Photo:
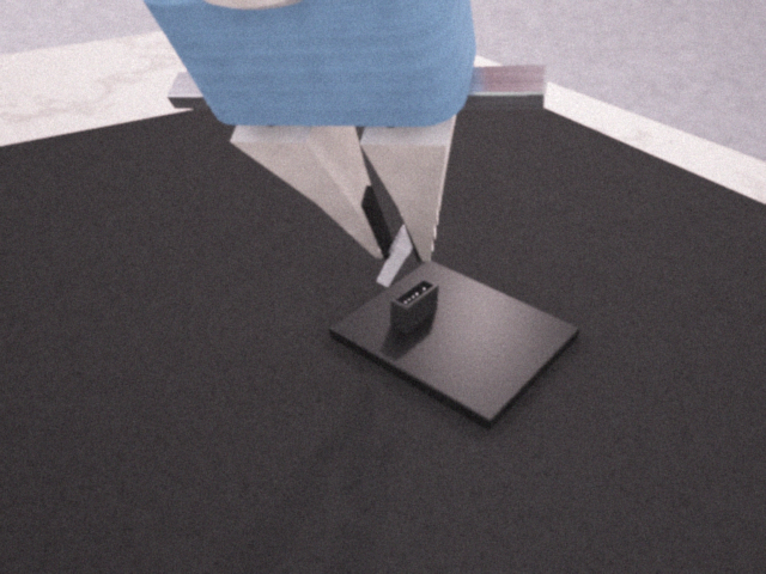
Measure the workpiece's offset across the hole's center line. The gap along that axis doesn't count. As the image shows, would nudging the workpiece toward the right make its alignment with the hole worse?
No
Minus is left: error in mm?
-10.9 mm
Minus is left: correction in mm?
10.9 mm
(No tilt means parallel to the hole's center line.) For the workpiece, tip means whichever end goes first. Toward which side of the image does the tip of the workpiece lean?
Left
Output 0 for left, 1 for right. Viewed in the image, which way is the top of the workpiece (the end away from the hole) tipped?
1
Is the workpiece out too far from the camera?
No
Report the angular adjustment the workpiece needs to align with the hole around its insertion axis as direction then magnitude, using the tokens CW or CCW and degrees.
CW 23
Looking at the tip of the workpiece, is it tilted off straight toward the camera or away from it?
Away
